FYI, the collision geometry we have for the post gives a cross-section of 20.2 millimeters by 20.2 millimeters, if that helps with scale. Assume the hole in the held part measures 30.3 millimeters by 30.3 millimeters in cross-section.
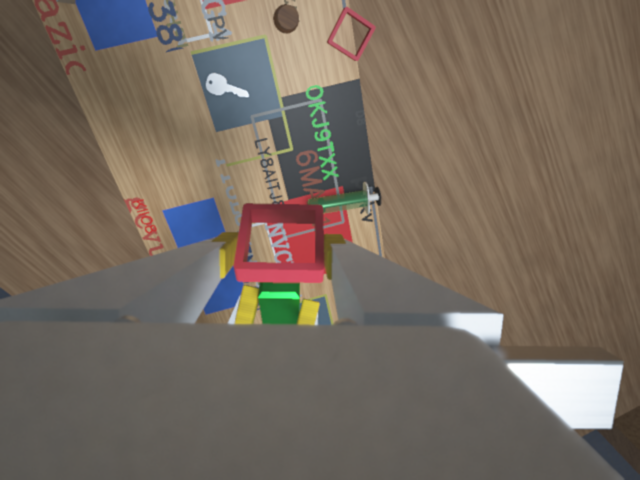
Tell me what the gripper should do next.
It's lined up and straight, so push it straight on.
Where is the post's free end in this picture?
x=279, y=278
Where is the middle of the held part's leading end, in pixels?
x=281, y=248
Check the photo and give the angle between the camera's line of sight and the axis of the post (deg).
33°
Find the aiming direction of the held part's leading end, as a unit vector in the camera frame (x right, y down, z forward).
[-0.03, 0.63, 0.77]
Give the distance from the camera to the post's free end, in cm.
19.6 cm
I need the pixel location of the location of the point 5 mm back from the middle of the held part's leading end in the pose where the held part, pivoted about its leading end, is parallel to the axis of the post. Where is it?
x=281, y=241
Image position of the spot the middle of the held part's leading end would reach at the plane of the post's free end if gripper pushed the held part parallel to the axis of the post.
x=283, y=274
